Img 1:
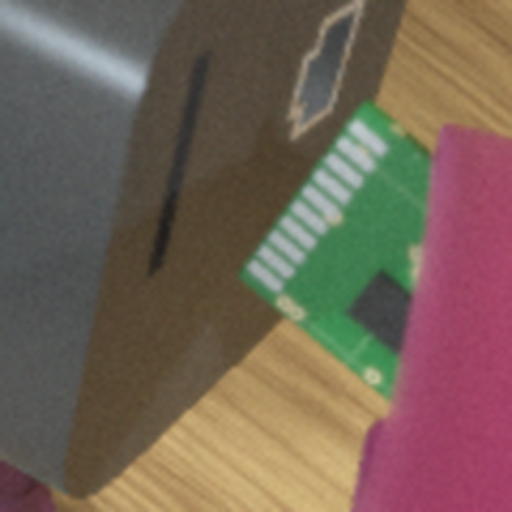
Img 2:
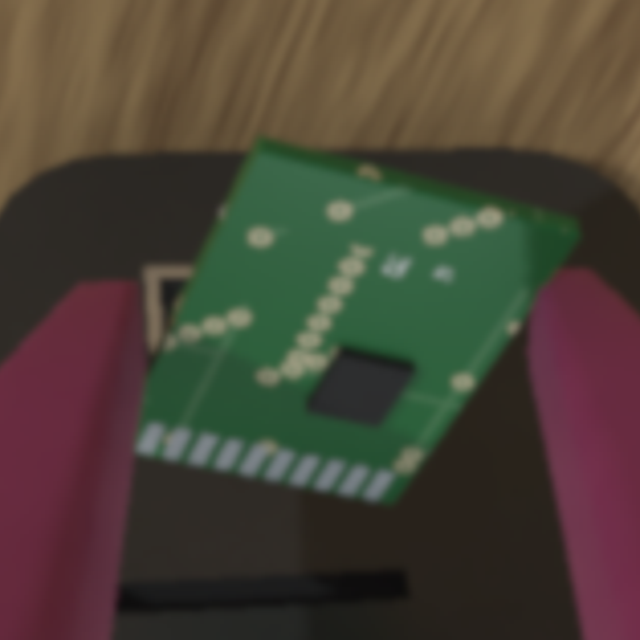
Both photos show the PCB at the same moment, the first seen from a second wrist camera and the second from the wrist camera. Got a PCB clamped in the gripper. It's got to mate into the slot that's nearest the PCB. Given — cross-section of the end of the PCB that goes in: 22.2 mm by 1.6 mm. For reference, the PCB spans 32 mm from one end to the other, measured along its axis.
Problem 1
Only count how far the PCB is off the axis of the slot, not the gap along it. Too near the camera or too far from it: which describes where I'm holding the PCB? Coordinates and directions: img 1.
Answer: Too far from it.

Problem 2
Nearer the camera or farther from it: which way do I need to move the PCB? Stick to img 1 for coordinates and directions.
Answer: Nearer the camera.

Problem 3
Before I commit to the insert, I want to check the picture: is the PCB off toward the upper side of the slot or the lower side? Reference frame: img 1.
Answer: It's off toward the upper side in the picture.

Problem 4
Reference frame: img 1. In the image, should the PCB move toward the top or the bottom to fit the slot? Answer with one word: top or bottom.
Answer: bottom

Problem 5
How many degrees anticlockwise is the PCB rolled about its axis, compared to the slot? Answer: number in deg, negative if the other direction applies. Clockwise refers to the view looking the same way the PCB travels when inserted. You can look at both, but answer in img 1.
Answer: -5

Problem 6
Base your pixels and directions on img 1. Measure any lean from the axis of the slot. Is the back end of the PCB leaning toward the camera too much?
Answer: No

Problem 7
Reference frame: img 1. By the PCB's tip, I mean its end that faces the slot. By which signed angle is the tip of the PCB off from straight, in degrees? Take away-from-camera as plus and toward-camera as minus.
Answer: -10°

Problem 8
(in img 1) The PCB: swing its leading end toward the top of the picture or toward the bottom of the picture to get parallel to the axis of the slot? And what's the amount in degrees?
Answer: down, 13°

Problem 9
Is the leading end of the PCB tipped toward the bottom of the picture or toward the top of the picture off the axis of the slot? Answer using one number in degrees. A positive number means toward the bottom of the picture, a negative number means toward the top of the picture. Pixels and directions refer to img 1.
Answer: -13

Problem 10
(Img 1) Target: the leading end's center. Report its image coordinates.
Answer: x=300, y=190

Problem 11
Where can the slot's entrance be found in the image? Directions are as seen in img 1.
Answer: x=178, y=169

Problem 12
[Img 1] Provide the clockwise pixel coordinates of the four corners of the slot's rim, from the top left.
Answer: x=195, y=58, x=213, y=48, x=162, y=266, x=145, y=280

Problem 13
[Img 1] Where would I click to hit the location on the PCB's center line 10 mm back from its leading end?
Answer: x=386, y=261

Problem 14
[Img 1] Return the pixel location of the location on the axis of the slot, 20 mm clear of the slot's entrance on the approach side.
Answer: x=376, y=273

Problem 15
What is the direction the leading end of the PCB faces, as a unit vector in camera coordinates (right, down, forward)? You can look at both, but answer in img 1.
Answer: [-0.76, -0.64, -0.05]

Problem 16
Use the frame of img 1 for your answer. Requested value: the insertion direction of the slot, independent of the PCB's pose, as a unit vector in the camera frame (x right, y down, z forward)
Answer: [-0.88, -0.46, 0.11]

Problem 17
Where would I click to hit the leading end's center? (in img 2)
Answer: x=255, y=470

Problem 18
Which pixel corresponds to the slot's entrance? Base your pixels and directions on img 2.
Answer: x=261, y=591

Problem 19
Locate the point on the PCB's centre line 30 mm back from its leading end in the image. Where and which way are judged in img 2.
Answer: x=411, y=208

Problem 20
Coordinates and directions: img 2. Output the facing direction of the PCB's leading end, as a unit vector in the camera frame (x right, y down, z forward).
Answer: [-0.41, 0.61, 0.68]

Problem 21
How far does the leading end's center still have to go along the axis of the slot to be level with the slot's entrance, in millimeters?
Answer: 9.5 mm

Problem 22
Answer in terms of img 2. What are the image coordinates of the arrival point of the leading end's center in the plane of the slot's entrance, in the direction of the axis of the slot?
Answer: x=248, y=536

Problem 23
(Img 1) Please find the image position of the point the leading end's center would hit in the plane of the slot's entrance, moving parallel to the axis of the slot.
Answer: x=210, y=143

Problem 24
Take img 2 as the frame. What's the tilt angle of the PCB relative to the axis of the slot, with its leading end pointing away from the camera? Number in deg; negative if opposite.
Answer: -4

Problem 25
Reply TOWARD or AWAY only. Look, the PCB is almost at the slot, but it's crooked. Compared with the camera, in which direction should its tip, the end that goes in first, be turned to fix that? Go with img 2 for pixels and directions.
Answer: AWAY
